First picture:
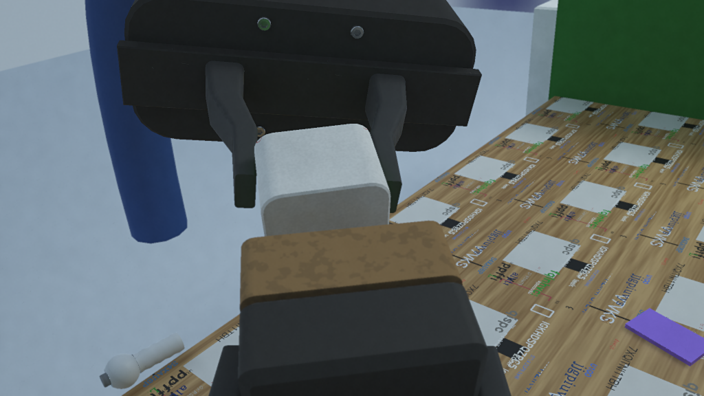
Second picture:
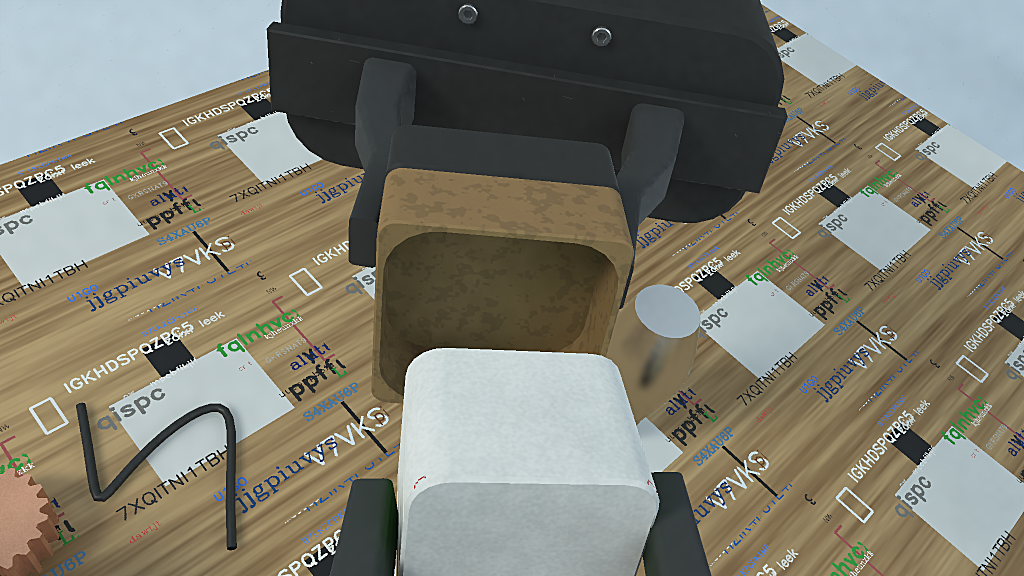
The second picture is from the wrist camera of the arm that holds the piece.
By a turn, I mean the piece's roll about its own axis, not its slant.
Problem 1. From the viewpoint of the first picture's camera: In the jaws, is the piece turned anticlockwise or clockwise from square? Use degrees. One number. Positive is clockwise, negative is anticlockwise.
-9
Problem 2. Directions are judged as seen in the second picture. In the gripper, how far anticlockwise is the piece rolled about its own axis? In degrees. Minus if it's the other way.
-9
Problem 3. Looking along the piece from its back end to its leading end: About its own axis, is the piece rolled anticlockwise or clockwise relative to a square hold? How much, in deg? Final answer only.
clockwise, 9°
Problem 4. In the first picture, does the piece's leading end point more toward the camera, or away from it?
toward
